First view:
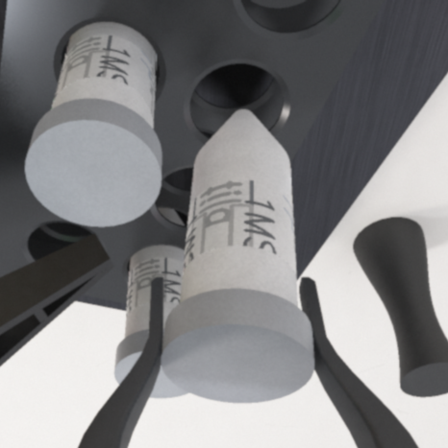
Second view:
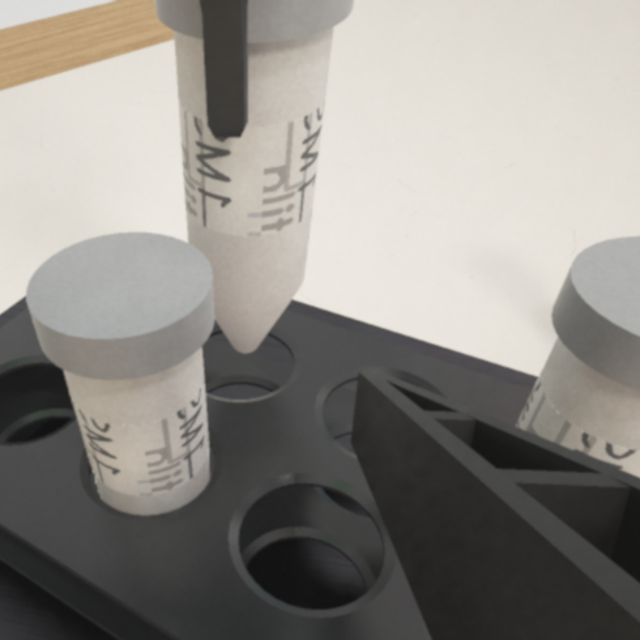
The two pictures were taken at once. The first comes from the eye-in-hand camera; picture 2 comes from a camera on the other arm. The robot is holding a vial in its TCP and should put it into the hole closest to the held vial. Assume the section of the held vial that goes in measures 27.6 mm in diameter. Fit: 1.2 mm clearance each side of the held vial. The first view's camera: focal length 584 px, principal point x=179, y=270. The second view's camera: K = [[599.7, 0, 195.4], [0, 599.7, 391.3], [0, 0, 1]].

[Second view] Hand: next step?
Swing the vial's tail end 5.2° to the far side, pivoting on its tip. Shift the vial 1.5 mm left and 1.6 mm to the near side. Then slide it straight in.
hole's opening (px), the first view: x=236, y=108
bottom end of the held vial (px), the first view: x=243, y=118
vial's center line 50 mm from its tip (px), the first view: x=240, y=233
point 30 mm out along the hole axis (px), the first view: x=243, y=167
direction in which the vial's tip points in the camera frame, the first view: [0.09, -0.77, 0.64]
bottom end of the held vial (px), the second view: x=245, y=343
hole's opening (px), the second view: x=239, y=358
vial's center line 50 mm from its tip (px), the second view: x=249, y=175
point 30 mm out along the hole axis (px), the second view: x=238, y=264
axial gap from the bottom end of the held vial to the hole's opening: 3.8 mm
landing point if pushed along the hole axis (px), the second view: x=245, y=354
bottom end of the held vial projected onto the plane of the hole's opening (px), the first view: x=242, y=111
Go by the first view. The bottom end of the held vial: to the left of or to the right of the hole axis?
right
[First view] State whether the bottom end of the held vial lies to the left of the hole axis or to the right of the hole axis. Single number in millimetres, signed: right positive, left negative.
1.6
